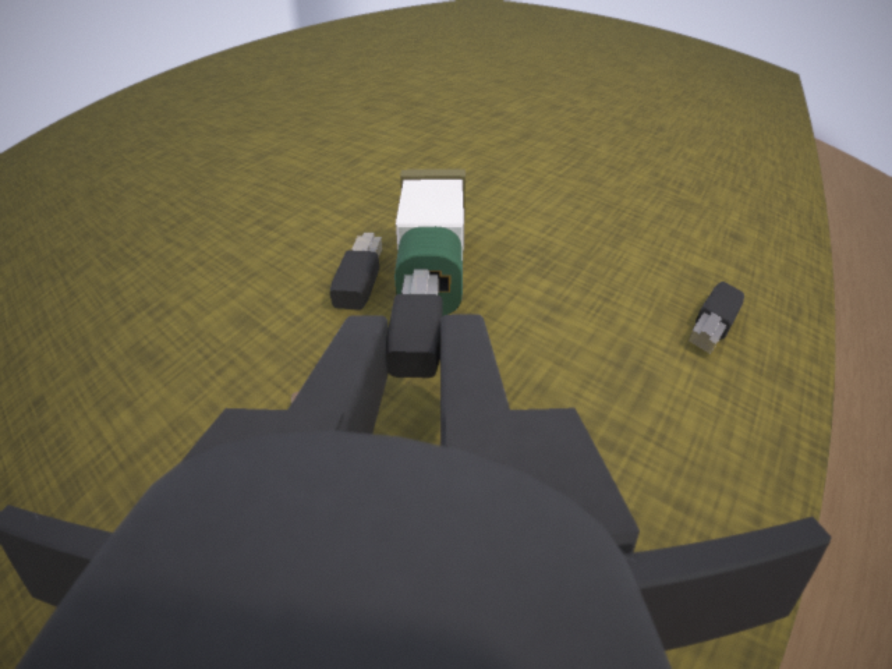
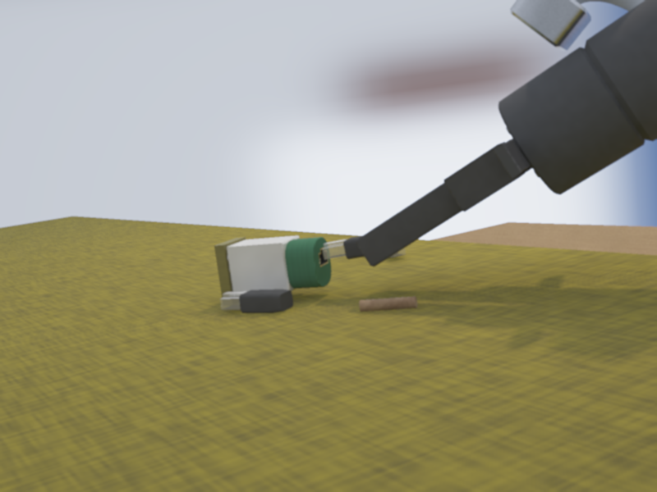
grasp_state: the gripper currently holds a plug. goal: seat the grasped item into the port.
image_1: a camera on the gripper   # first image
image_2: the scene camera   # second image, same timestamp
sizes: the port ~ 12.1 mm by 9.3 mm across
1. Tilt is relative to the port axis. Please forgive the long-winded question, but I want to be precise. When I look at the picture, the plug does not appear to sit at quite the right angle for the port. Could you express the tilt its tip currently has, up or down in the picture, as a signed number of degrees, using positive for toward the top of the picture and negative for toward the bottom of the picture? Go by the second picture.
-6°

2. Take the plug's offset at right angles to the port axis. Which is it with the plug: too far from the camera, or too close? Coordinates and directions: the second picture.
Too close to the camera, 4.3 mm.

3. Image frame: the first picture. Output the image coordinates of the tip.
(421, 282)

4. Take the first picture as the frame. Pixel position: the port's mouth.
(432, 283)

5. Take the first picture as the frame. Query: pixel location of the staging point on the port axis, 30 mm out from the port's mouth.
(430, 342)

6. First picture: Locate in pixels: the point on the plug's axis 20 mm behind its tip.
(417, 316)

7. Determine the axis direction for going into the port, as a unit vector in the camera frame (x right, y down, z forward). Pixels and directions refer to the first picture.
[0.01, -0.71, 0.70]

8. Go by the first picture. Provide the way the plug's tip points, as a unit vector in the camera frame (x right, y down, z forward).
[0.03, -0.64, 0.77]

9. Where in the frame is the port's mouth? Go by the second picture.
(323, 258)

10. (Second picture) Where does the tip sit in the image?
(326, 252)

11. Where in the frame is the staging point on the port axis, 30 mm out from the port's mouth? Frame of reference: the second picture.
(369, 255)

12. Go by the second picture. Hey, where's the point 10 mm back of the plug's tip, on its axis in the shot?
(341, 249)

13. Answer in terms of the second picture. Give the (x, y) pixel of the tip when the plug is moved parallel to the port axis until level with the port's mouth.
(320, 252)

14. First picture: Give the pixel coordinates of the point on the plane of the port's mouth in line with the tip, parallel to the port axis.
(422, 275)
